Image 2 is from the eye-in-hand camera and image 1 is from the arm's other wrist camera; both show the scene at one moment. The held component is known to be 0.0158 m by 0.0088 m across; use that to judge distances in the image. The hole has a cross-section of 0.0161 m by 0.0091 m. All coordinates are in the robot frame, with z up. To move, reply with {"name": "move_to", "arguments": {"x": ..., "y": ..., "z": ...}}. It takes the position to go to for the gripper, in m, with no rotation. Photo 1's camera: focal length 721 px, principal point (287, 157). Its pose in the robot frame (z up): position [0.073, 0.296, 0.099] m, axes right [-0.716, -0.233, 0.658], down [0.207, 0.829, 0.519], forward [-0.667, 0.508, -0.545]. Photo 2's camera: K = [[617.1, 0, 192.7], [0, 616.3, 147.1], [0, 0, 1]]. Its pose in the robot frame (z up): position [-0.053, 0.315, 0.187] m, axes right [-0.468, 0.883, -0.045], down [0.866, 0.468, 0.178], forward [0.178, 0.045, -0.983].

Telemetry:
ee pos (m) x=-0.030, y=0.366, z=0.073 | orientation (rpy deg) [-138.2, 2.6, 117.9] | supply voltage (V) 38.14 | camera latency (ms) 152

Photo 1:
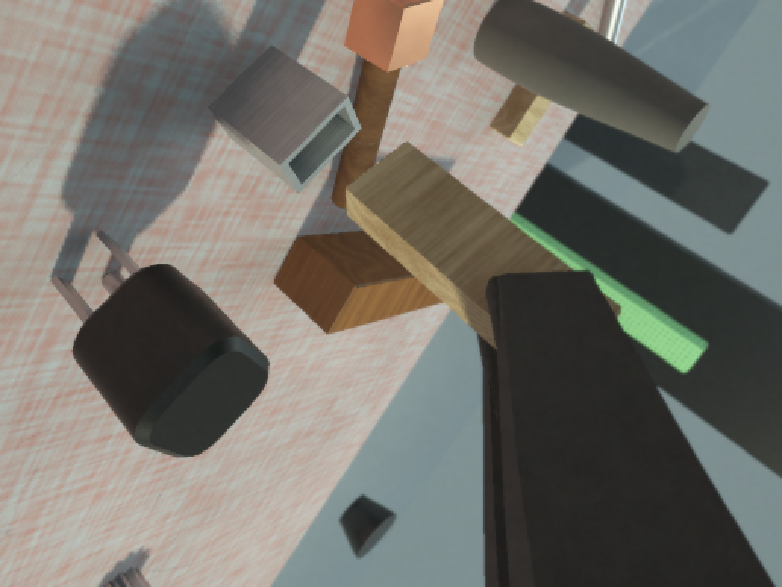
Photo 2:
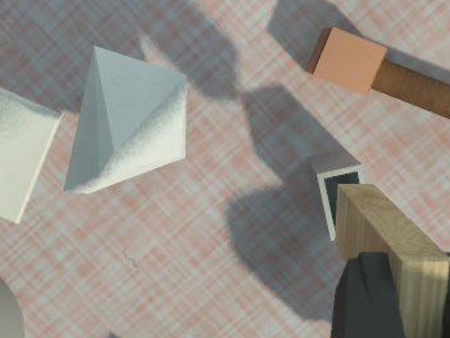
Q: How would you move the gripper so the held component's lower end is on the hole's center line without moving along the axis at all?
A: {"name": "move_to", "arguments": {"x": -0.030, "y": 0.367, "z": 0.073}}
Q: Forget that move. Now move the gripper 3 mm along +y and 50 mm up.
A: {"name": "move_to", "arguments": {"x": -0.030, "y": 0.369, "z": 0.123}}
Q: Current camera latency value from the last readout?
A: 152 ms
